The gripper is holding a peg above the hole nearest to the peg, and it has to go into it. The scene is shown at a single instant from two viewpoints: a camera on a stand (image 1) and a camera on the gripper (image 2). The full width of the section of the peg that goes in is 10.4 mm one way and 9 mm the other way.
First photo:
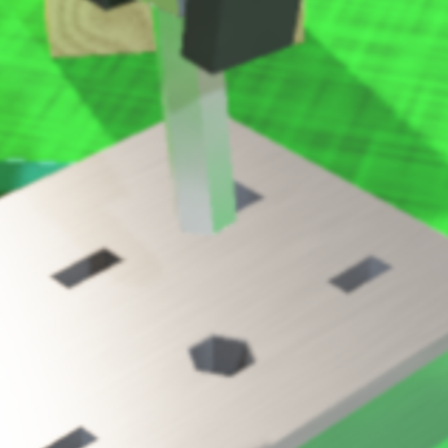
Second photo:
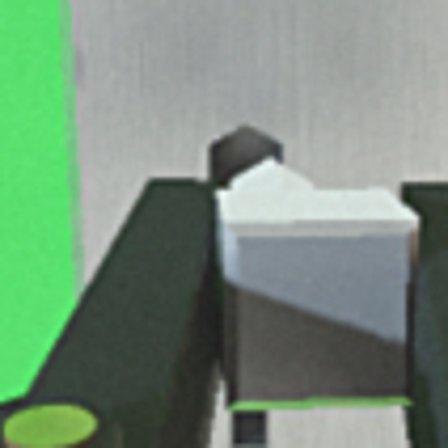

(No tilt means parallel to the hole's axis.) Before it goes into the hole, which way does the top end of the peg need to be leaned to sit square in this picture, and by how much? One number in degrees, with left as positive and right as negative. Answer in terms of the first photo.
-6°
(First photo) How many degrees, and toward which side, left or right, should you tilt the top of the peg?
6 degrees, right
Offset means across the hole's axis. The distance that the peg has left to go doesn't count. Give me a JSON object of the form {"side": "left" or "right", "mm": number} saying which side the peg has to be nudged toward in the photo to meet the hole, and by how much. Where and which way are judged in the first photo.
{"side": "right", "mm": 3.1}
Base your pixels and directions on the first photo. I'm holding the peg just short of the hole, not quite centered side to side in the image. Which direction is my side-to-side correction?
Rightward.
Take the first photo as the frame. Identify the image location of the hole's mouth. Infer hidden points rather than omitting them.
[221, 355]
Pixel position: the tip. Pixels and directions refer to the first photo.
[205, 220]
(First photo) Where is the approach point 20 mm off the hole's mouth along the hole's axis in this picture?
[224, 257]
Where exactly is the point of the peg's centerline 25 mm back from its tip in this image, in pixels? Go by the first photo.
[191, 78]
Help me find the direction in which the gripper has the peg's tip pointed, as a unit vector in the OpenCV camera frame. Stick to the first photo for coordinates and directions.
[0.08, 0.68, 0.73]
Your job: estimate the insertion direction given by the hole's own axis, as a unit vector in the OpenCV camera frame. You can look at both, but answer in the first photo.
[-0.01, 0.69, 0.72]
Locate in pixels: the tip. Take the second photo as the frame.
[269, 202]
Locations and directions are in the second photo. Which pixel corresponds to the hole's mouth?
[245, 167]
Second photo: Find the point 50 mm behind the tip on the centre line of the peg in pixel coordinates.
[312, 297]
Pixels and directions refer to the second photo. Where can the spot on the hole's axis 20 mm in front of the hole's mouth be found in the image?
[244, 202]
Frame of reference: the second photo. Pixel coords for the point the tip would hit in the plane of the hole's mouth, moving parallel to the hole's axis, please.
[267, 157]
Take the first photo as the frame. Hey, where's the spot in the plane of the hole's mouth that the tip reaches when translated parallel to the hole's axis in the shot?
[203, 350]
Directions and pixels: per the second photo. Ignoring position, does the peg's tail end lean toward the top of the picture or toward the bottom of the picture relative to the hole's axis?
up
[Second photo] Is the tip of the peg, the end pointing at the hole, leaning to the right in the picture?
No
